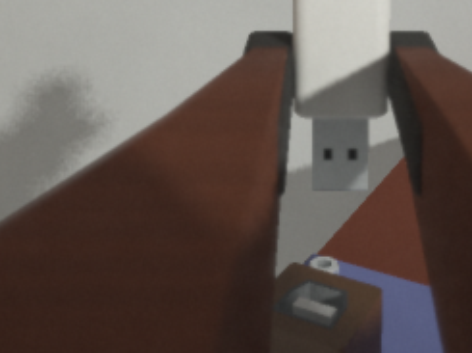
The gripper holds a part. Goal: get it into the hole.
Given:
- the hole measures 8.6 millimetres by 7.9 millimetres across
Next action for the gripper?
Twist the part 26.8° clockwise, as seen from its tail end. Move the part 4 mm to the left and 1 mm nearer to the camera. Then push it straight in.
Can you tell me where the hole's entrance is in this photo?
(314, 302)
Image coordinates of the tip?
(339, 179)
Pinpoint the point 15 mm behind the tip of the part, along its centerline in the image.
(339, 82)
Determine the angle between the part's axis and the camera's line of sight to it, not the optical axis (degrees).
63.4
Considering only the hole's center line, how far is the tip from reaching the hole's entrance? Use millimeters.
19 mm
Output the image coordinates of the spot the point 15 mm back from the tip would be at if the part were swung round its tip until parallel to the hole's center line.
(339, 82)
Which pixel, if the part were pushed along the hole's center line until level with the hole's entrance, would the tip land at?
(338, 296)
